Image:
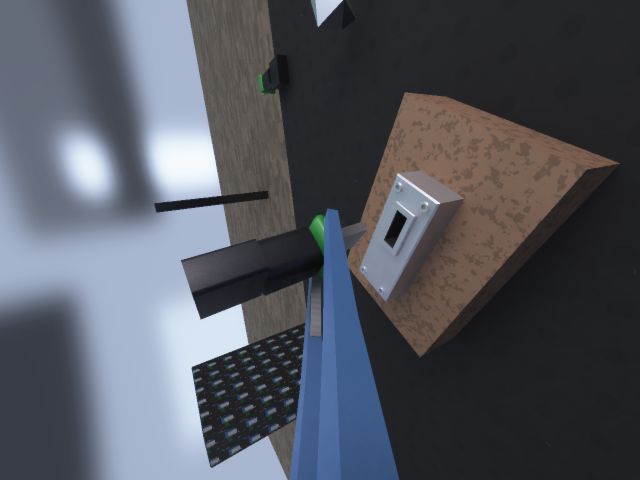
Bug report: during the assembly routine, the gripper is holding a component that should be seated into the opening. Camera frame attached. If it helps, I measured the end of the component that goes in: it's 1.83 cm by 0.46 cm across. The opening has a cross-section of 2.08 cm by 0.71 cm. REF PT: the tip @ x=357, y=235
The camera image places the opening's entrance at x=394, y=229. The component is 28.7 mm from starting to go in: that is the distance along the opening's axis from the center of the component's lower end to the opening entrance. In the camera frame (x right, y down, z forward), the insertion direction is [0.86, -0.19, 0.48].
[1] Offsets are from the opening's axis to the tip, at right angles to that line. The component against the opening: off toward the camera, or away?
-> toward the camera

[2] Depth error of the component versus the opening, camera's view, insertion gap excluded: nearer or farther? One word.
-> nearer

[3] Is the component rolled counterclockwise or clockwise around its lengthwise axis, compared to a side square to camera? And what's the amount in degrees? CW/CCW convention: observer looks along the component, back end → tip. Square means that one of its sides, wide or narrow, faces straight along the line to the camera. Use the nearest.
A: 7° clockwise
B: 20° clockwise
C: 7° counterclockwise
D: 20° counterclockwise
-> D

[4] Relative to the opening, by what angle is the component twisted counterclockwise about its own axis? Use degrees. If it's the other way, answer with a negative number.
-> -19

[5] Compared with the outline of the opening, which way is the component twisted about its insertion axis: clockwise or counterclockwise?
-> It's twisted clockwise.

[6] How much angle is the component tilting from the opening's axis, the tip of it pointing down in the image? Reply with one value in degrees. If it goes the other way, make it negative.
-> -5

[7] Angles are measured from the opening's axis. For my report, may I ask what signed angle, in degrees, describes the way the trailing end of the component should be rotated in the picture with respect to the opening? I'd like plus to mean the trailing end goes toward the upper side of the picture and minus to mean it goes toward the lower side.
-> +5°

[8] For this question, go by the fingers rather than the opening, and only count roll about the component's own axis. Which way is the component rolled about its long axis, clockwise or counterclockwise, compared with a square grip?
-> clockwise

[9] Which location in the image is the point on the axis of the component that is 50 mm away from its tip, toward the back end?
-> x=263, y=268

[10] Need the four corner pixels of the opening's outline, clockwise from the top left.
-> x=397, y=211, x=406, y=218, x=392, y=247, x=384, y=239

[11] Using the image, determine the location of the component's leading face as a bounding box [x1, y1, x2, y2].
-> [349, 222, 367, 246]

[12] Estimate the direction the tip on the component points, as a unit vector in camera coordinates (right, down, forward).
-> [0.84, -0.28, 0.46]

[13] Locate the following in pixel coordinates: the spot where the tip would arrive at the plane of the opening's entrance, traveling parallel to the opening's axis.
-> x=398, y=225

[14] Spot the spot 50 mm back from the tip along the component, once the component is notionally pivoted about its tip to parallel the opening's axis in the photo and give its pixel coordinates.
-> x=261, y=257
